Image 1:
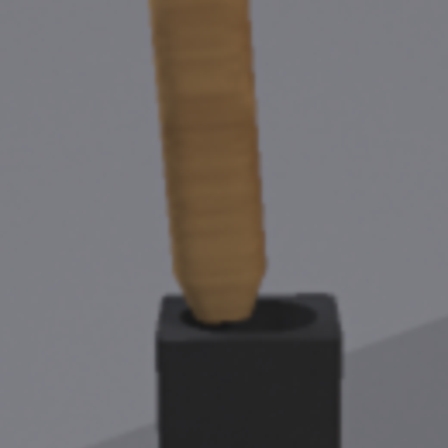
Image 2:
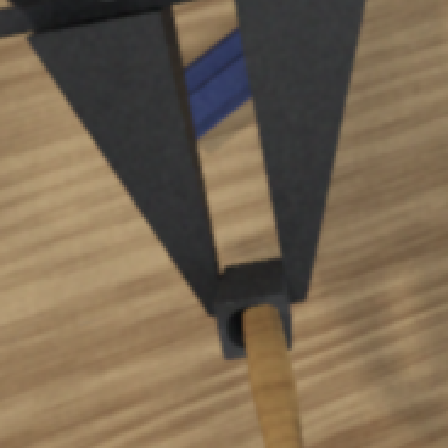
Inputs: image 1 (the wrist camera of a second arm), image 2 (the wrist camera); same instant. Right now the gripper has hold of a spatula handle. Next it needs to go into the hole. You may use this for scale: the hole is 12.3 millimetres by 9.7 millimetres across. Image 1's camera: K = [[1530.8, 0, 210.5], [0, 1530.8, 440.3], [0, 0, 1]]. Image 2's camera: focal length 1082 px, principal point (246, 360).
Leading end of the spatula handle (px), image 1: (223, 315)
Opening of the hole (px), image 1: (248, 315)
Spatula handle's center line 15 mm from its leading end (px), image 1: (210, 143)
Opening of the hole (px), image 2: (253, 327)
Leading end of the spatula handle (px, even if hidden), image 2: (260, 313)
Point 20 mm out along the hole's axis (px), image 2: (250, 352)
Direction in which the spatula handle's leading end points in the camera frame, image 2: [-0.03, -0.26, 0.96]
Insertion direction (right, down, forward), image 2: [0.03, -0.29, 0.96]
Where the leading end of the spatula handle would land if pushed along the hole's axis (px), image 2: (260, 312)
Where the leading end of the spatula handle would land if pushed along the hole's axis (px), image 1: (223, 326)
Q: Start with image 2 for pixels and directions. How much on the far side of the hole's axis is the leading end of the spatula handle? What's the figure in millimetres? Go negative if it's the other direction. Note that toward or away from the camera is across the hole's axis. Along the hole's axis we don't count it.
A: -3.6
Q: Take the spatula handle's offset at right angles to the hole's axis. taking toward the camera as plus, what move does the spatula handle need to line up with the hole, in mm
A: -3.6 mm
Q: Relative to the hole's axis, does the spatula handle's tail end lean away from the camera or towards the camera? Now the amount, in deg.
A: 2° towards
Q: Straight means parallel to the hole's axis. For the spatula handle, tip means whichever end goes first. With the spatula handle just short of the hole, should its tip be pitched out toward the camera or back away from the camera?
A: Out toward the camera
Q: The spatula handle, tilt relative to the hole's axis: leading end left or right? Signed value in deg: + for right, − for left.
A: -3
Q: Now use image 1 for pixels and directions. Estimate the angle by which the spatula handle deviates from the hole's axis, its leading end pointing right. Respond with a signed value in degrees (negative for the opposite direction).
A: 4
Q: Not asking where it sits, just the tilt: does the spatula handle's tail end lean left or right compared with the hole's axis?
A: Left
